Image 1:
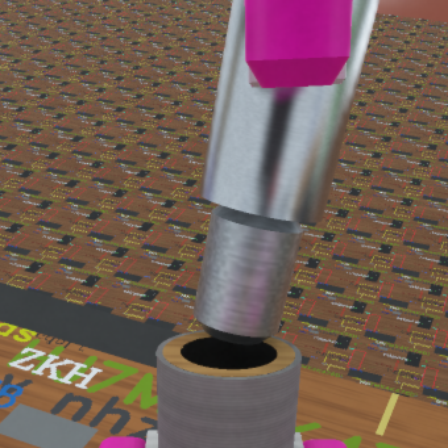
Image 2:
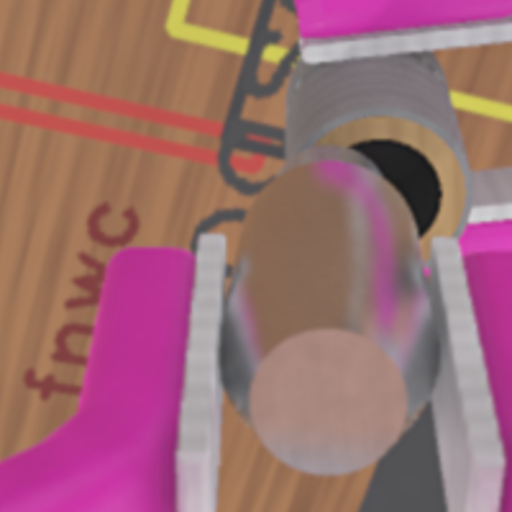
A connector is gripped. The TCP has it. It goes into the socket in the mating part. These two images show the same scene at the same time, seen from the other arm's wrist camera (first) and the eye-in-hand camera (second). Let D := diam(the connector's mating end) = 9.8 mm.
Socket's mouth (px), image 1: [228, 352]
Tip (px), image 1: [233, 333]
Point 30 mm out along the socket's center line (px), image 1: [240, 28]
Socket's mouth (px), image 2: [378, 197]
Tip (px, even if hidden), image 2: [328, 199]
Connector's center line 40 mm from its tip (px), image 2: [328, 385]
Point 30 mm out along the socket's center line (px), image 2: [402, 392]
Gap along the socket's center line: 0.7 mm
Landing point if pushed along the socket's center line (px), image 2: [328, 195]
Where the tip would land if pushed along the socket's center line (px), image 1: [232, 339]
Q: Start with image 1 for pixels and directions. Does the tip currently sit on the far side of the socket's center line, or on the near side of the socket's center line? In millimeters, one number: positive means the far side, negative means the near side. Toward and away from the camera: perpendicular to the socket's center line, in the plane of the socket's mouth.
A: 4.2
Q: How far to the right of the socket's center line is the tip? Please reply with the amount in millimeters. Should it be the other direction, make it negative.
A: 0.4
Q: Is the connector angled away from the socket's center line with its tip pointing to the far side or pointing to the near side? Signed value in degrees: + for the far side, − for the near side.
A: -1
